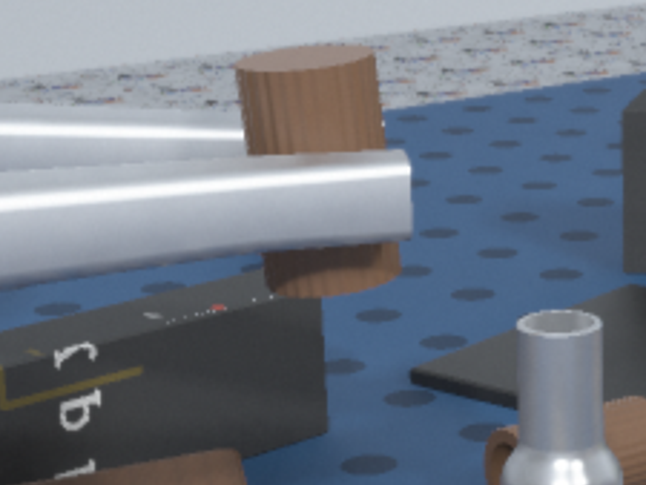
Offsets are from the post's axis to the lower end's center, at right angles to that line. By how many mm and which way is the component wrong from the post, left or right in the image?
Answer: 28.2 mm left
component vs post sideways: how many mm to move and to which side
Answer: 28.2 mm, right
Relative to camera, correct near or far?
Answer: Far
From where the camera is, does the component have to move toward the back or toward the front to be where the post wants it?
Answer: back
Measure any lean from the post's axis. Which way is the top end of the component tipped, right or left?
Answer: It's tipped left.
